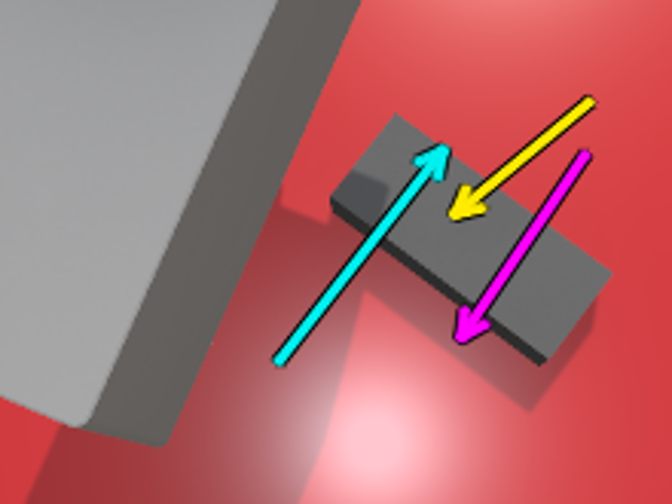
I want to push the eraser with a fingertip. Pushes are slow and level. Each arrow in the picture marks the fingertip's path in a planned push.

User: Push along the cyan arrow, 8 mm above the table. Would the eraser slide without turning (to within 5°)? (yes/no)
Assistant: no
